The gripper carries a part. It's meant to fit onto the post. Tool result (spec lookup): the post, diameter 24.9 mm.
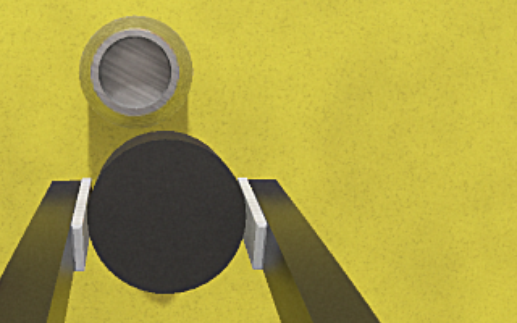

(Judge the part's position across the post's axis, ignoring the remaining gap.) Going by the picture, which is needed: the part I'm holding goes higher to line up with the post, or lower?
higher
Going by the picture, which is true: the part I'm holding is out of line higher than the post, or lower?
lower
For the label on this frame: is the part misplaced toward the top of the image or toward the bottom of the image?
Bottom
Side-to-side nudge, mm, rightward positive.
-7 mm
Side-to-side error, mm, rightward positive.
7 mm
